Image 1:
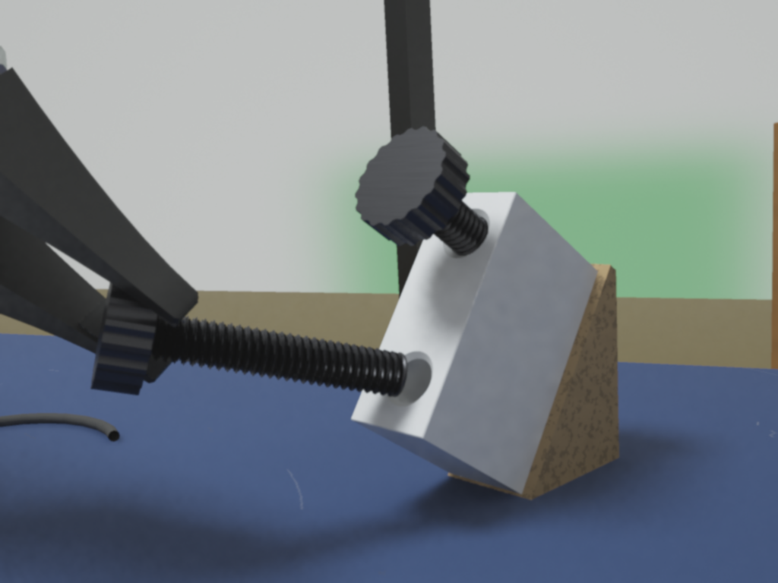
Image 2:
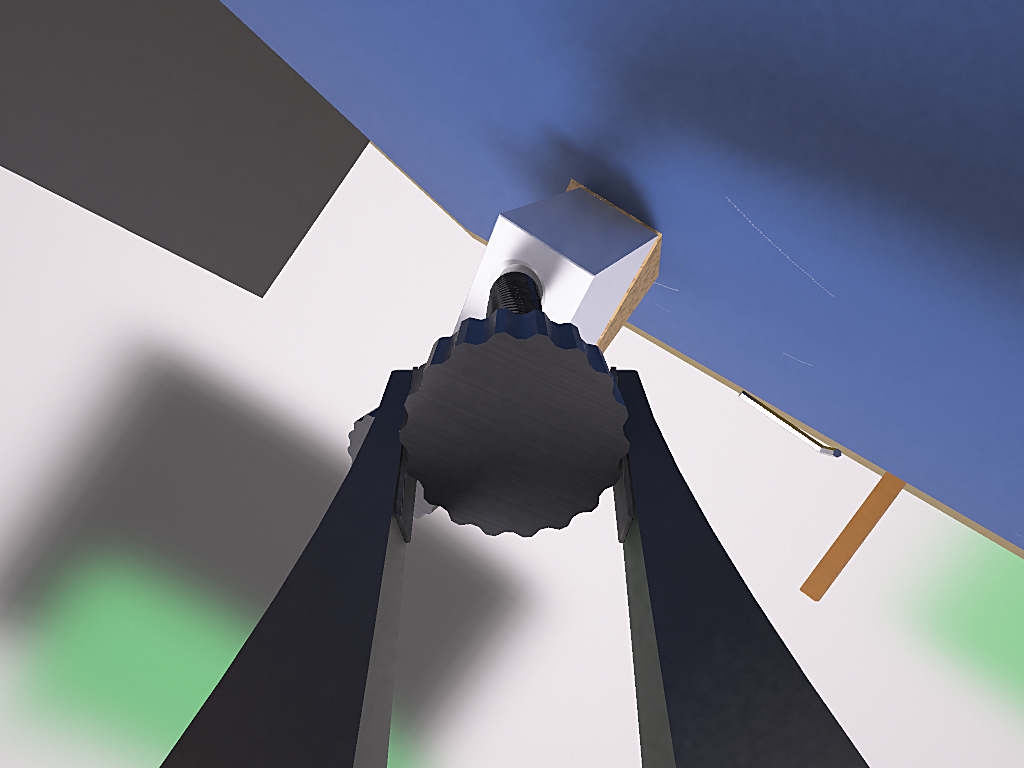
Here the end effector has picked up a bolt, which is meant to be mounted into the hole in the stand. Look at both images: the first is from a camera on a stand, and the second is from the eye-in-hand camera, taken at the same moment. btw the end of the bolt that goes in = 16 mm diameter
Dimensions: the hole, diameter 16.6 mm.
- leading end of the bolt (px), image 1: (399, 375)
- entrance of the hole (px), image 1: (409, 378)
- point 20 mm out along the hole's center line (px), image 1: (371, 355)
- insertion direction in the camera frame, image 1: [0.63, 0.45, 0.64]
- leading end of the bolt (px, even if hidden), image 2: (514, 295)
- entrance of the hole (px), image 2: (516, 291)
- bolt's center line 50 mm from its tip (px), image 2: (514, 347)
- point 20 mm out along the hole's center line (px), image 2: (483, 309)
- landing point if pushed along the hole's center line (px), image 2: (520, 292)
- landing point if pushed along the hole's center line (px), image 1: (406, 379)
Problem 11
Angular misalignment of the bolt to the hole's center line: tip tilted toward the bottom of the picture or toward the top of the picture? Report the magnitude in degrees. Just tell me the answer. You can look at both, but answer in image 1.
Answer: up, 21°
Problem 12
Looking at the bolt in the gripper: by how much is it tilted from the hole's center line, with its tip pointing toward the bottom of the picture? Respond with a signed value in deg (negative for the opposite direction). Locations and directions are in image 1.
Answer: -21
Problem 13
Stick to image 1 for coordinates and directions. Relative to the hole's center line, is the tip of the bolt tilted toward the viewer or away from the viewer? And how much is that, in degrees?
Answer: toward, 21°
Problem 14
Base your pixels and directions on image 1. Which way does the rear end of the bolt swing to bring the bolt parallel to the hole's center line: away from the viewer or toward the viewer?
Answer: toward
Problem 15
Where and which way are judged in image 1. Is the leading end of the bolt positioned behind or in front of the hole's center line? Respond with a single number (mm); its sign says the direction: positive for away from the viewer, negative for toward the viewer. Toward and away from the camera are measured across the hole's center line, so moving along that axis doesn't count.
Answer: 1
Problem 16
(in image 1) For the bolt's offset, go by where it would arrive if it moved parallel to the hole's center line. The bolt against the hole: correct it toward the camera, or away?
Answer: toward the camera
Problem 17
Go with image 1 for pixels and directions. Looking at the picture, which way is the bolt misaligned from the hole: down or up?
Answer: Down
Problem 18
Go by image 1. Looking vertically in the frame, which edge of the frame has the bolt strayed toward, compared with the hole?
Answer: The bottom edge
